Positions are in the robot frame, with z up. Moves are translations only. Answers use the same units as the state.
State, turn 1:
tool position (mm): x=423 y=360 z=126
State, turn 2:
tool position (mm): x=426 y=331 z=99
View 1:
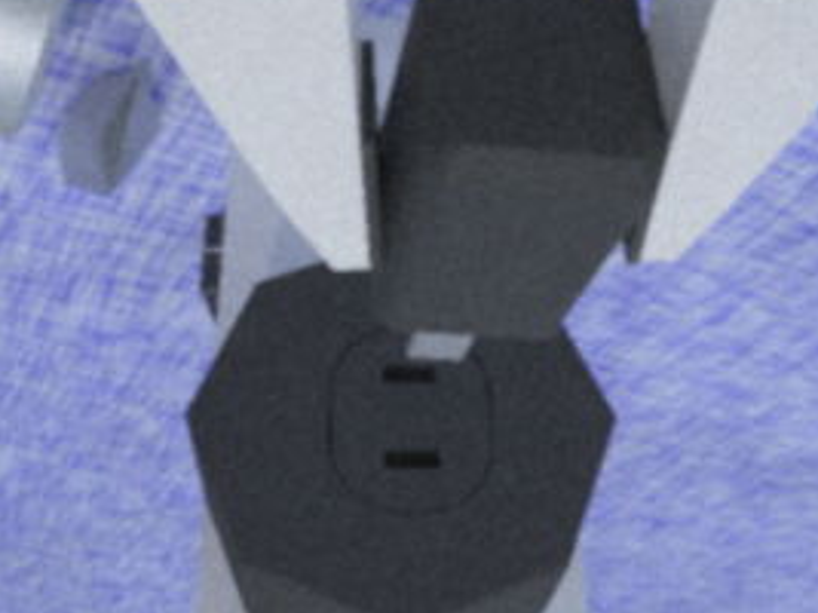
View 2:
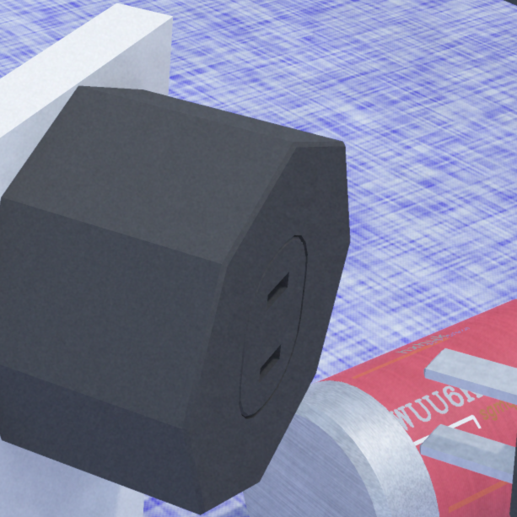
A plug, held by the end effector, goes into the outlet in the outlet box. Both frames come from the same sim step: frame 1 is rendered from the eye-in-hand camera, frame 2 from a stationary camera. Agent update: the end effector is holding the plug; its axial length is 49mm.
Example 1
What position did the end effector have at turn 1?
x=423 y=360 z=126
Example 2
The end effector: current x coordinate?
426
